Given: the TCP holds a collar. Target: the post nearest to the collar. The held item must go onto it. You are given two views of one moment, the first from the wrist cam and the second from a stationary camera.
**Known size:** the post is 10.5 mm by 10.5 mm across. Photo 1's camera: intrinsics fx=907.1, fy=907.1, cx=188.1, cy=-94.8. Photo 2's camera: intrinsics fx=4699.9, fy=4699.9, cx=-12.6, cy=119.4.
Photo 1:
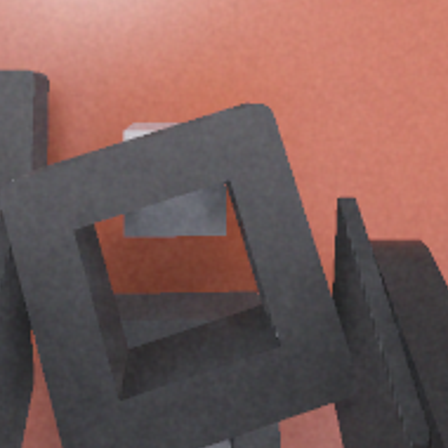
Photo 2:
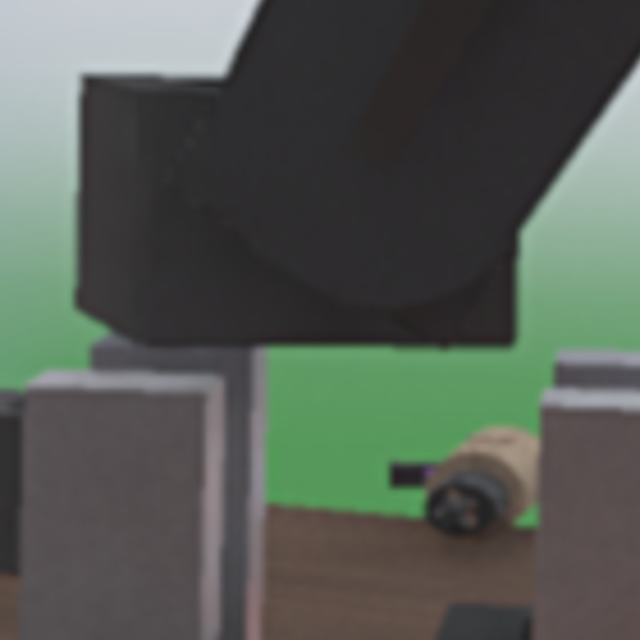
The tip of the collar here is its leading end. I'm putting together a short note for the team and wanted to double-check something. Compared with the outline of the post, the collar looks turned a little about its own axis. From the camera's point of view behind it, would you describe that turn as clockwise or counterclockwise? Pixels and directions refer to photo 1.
Counterclockwise
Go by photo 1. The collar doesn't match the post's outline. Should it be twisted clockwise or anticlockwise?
clockwise
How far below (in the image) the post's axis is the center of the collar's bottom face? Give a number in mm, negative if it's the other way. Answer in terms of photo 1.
6.9
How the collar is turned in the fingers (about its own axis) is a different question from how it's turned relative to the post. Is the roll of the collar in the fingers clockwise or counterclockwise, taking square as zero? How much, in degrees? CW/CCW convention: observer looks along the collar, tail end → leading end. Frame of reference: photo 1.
Counterclockwise, 17°
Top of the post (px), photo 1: [174, 182]
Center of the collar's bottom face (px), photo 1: [175, 255]
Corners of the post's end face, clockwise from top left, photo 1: [123, 130], [224, 129], [226, 235], [123, 237]
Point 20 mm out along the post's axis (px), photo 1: [178, 204]
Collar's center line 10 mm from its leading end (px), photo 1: [175, 274]
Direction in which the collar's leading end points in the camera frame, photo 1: [-0.02, 0.21, 0.98]
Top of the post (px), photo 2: [180, 341]
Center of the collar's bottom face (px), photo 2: [288, 329]
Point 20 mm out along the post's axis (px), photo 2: [188, 30]
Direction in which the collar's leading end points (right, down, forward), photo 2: [-0.02, 1.00, 0.05]
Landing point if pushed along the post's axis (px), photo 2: [288, 345]
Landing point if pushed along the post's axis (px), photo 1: [175, 254]
